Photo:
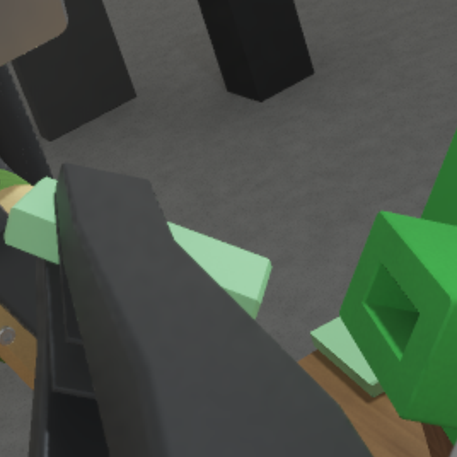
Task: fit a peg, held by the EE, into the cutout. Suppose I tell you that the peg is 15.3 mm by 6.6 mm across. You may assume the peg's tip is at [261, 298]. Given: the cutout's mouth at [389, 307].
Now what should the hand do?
Tilt the peg's back end 10° toward the bottom of the picture and 20° to the near side, pivoting on its tip. Shift the peg 2.4 mm toward the top of the picture and 2.8 mm to the far side. Then push it straight in.
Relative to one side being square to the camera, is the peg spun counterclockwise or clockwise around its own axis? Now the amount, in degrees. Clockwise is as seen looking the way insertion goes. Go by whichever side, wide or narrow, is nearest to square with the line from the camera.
Clockwise, 27°
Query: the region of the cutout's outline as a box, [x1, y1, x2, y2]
[363, 261, 418, 357]
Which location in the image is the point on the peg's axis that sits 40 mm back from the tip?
[30, 210]
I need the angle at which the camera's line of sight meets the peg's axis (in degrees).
89°
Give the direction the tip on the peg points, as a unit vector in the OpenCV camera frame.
[0.92, 0.32, -0.24]
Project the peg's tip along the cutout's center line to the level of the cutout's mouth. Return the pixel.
[395, 324]
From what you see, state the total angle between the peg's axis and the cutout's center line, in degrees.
22°
